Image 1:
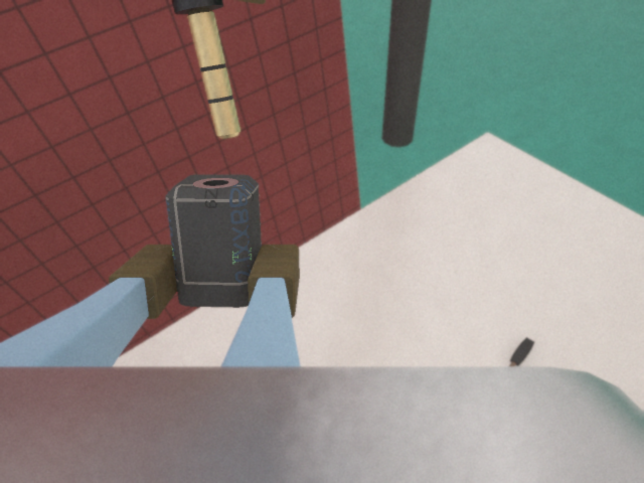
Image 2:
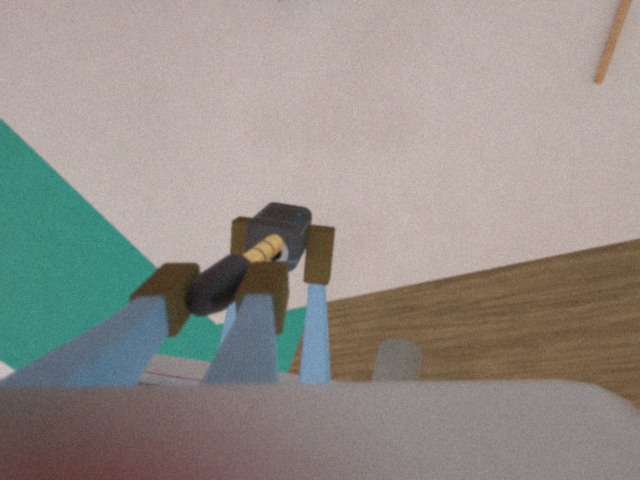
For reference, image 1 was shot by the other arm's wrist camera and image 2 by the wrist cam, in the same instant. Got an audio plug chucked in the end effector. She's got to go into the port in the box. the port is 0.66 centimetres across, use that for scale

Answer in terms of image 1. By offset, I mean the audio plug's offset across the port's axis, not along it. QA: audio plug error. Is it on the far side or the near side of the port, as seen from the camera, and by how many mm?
Far side, 6.8 mm
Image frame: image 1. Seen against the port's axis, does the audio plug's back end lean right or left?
left
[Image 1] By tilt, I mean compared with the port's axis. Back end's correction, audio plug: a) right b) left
a
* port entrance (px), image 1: [215, 183]
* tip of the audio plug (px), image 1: [229, 136]
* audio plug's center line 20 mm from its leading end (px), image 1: [210, 54]
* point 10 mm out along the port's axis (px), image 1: [212, 143]
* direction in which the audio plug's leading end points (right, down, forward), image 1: [0.16, 0.91, 0.38]
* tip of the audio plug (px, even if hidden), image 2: [275, 242]
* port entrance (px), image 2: [273, 252]
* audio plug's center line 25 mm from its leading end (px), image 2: [244, 266]
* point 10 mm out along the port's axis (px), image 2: [267, 261]
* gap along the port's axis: 10.6 mm
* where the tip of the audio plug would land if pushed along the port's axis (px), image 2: [281, 234]
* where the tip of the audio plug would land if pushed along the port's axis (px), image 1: [232, 176]
